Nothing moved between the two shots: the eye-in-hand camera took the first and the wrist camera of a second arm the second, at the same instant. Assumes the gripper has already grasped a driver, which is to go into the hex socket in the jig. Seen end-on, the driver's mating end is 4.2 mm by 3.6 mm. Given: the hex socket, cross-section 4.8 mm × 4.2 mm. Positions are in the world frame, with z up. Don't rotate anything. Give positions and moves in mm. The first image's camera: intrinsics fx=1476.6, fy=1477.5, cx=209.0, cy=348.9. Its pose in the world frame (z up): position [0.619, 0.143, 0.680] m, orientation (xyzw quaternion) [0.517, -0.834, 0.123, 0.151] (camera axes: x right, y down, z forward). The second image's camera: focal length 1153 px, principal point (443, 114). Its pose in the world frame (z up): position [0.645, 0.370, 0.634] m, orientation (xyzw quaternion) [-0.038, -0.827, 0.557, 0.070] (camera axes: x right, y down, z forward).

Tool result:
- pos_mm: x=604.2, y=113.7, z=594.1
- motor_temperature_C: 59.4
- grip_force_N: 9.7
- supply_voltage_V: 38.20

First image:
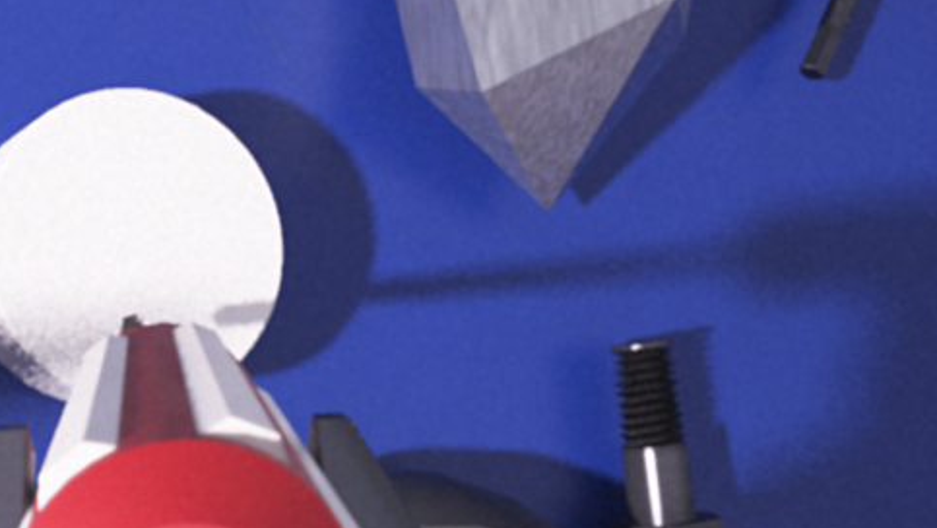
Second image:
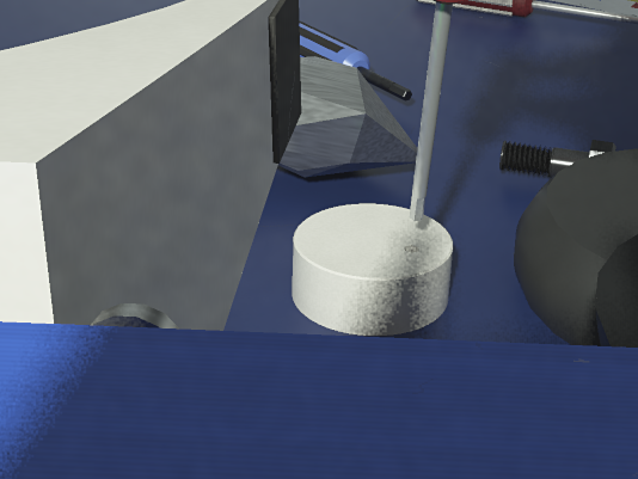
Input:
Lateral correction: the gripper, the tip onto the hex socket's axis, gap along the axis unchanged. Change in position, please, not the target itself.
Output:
x=0.5, y=-1.1, z=0.0
